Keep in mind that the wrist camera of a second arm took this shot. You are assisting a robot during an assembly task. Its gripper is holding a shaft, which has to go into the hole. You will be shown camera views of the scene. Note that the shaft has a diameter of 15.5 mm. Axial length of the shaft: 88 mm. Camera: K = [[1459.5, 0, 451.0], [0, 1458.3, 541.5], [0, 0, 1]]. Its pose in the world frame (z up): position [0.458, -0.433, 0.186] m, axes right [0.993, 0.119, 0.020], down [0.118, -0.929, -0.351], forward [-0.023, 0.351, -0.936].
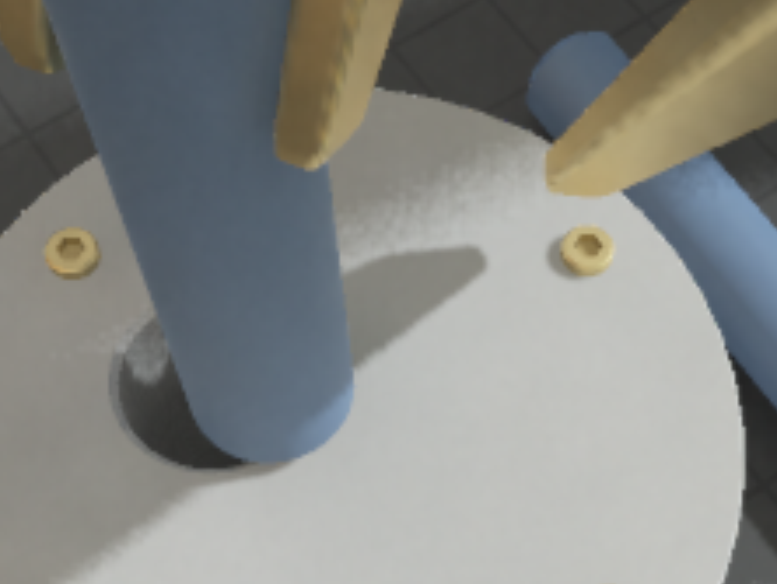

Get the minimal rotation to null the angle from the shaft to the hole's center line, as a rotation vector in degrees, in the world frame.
[0, 1, 0]
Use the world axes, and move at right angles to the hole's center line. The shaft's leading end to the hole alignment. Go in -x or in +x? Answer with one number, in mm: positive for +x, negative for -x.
-6.0
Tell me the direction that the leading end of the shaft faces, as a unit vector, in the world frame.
[0.01, 0.00, -1.00]
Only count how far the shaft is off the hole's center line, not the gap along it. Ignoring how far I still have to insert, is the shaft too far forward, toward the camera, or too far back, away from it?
It's too far forward.
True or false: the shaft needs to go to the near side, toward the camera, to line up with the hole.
False
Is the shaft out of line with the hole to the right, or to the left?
right
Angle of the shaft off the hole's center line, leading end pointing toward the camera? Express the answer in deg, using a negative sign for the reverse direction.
0
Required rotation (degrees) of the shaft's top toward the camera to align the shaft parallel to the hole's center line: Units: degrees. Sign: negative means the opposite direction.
0
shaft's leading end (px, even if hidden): [274, 397]
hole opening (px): [214, 376]
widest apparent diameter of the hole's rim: 196 px
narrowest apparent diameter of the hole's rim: 172 px
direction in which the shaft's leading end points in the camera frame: [-0.01, 0.36, 0.93]
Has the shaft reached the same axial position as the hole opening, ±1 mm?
yes
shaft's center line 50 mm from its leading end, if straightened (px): [198, 43]
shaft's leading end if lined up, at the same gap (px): [214, 375]
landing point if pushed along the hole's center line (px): [274, 398]
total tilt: 1°
